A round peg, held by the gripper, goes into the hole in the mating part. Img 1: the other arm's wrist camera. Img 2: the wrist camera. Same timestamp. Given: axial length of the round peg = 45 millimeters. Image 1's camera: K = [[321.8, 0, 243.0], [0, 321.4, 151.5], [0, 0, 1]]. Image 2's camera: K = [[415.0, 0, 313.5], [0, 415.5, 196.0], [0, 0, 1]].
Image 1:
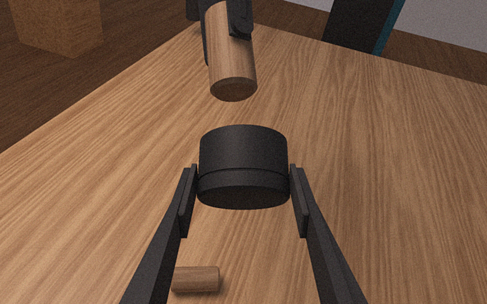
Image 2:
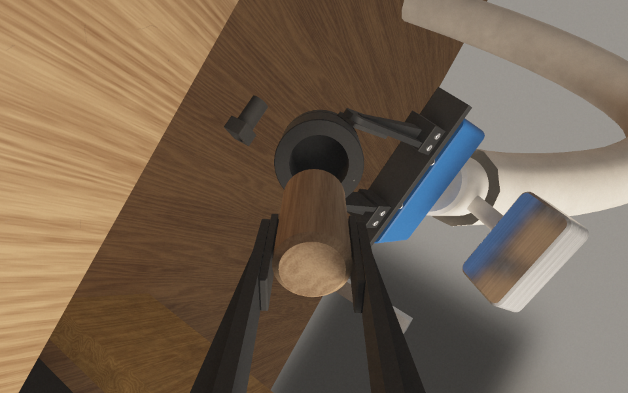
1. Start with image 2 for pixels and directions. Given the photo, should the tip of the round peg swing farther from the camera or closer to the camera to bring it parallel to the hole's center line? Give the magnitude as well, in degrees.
farther, 7 deg

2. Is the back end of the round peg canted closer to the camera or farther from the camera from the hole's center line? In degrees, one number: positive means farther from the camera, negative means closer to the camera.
7

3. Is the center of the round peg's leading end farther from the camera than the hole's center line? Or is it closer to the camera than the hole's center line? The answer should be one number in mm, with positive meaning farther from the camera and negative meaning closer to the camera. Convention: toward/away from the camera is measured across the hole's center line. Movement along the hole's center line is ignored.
4.4

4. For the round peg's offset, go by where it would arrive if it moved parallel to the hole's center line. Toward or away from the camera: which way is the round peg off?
Away from the camera
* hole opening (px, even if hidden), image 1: (243, 143)
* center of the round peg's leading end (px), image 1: (234, 93)
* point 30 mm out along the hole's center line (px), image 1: (243, 86)
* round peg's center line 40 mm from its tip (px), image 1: (227, 23)
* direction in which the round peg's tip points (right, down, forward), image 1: [0.09, 0.95, -0.30]
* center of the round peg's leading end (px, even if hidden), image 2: (314, 194)
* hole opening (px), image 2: (318, 164)
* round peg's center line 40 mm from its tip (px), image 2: (312, 258)
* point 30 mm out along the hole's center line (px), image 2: (317, 187)
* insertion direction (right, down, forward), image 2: [0.03, -0.35, 0.94]
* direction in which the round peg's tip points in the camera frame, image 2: [0.01, -0.46, 0.89]
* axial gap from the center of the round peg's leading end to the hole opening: 25.5 mm
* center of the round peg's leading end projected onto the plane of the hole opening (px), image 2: (316, 174)
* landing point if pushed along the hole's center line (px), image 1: (233, 142)
